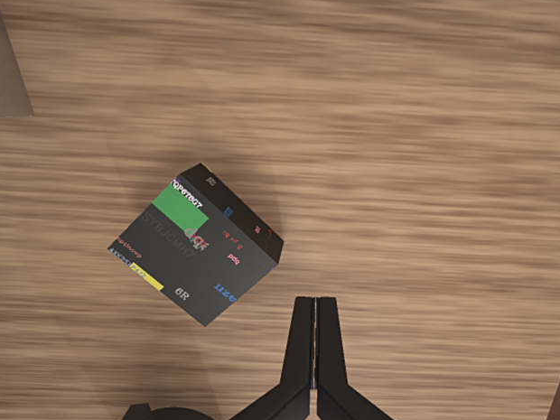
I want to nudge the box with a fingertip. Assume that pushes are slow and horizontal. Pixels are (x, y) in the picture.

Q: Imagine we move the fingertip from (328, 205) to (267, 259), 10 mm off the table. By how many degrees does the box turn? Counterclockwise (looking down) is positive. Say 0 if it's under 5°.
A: -21
